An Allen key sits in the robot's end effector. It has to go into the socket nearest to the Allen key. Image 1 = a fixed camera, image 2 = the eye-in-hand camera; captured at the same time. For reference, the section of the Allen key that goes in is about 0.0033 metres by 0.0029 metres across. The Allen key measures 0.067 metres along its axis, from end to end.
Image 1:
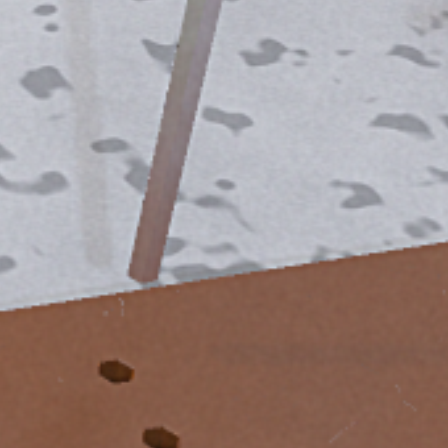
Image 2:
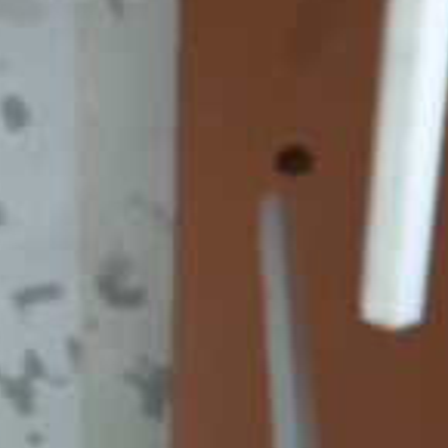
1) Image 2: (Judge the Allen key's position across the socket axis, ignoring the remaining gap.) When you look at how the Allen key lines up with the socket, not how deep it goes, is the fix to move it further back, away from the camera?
Yes

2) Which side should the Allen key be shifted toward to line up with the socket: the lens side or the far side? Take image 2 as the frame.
the far side

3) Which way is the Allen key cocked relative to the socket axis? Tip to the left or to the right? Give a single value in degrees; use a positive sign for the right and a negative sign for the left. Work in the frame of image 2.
0

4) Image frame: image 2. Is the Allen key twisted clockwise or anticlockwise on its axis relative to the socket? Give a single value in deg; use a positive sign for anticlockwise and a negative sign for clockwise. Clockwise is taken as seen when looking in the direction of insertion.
-1

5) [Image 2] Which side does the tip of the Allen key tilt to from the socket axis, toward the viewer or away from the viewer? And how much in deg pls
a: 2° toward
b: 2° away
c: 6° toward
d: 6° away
a

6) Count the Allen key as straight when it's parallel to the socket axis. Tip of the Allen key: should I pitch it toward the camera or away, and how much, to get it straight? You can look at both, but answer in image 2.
Away, 2°
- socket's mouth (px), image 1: (115, 370)
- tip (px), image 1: (142, 274)
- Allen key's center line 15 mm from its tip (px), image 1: (171, 146)
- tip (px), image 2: (276, 206)
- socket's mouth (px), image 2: (294, 162)
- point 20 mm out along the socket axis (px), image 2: (308, 289)
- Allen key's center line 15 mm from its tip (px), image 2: (284, 315)
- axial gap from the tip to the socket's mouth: 10.1 mm
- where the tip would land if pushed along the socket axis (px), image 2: (271, 146)
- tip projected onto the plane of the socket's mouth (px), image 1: (121, 353)
